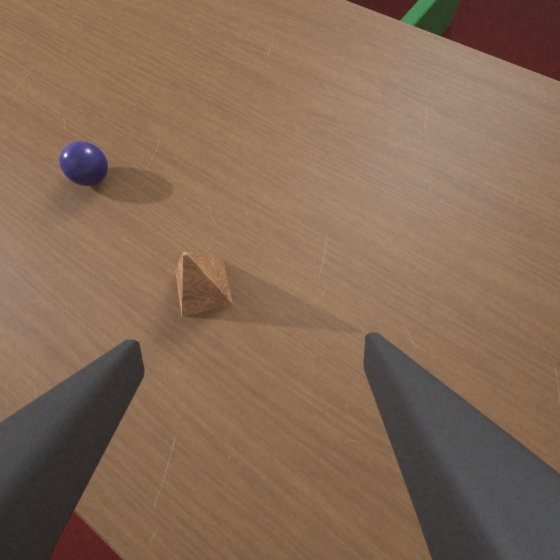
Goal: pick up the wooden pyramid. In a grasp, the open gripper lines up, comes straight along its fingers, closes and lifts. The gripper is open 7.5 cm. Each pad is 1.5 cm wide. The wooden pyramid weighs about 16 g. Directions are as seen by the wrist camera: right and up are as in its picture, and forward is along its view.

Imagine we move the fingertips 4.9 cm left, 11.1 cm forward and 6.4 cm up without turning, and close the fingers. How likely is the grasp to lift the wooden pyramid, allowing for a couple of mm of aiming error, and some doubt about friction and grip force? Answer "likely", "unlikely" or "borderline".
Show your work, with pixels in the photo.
Open fingertips: (133, 221) and (248, 218)
Their height above the table: 5.0 cm
Way in: clear.
Between the pads: nothing. They close 0.8 cm to the side of it.
Answer: unlikely
